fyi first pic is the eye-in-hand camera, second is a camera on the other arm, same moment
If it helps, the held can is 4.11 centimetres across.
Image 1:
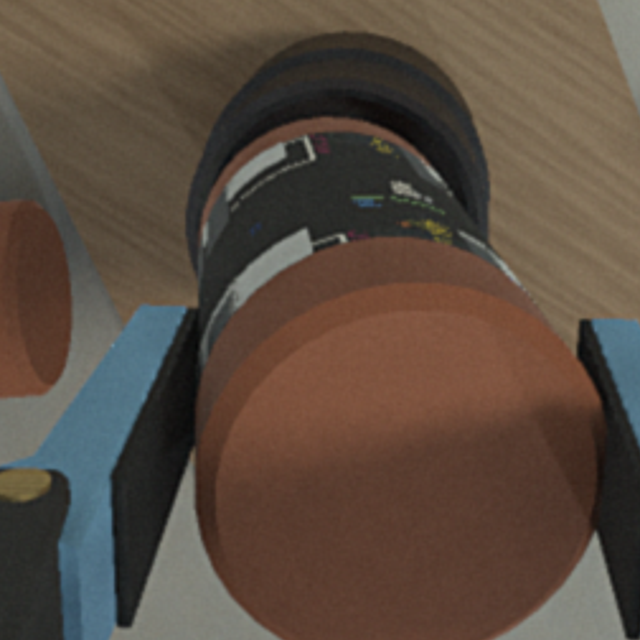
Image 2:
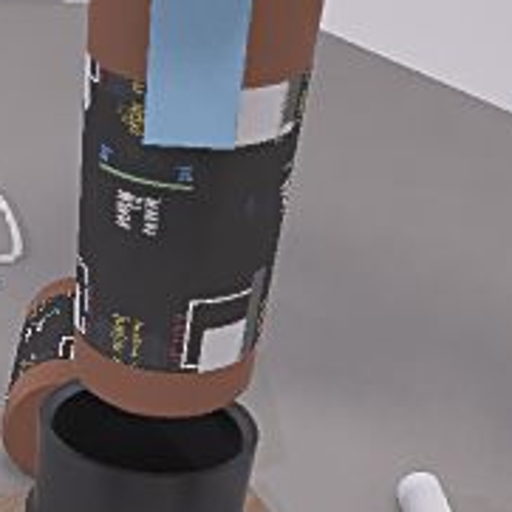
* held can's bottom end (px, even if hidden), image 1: (327, 240)
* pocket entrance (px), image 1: (337, 229)
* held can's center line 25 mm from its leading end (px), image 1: (343, 289)
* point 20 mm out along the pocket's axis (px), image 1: (331, 261)
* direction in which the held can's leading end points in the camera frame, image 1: [-0.16, -0.28, 0.95]
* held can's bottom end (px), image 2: (161, 369)
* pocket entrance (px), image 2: (148, 420)
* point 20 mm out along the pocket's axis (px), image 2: (159, 342)
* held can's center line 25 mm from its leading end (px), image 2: (173, 271)
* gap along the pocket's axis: 12.9 mm
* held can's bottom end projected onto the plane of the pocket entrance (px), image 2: (154, 419)
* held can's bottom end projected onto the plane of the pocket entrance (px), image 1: (332, 221)

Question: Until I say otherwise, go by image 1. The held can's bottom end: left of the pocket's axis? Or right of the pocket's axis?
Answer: left

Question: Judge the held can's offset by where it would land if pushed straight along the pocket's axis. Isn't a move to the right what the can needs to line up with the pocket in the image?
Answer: Yes

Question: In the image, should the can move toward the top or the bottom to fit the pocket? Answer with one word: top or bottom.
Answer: bottom

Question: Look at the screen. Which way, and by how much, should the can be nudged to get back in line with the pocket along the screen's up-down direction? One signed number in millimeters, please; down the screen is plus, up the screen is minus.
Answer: +1.5 mm

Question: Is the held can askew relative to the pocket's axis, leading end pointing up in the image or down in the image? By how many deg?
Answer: 1° up

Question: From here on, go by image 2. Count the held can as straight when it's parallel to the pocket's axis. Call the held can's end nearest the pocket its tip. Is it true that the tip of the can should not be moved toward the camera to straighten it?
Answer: No

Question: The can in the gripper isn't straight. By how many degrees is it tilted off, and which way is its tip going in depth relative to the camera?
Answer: 9°, tip away from the camera
